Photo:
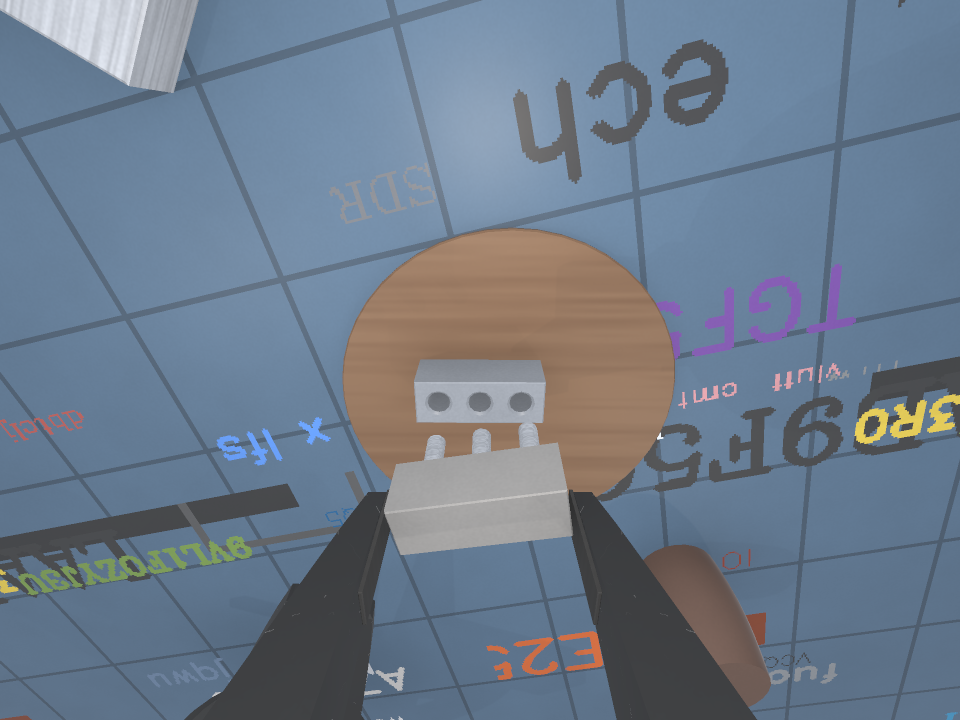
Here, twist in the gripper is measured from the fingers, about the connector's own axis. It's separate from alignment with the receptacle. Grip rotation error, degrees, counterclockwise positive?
+11°
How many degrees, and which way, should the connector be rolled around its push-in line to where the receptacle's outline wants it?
11° clockwise.
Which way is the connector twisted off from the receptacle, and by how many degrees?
Counterclockwise, 11°
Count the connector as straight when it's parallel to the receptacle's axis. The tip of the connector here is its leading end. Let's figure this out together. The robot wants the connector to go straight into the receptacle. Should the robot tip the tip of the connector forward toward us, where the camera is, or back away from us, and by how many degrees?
Back away from us, 3 degrees.
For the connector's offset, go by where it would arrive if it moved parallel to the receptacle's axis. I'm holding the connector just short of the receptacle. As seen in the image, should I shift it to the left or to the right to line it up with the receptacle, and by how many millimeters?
To the left, 1 mm
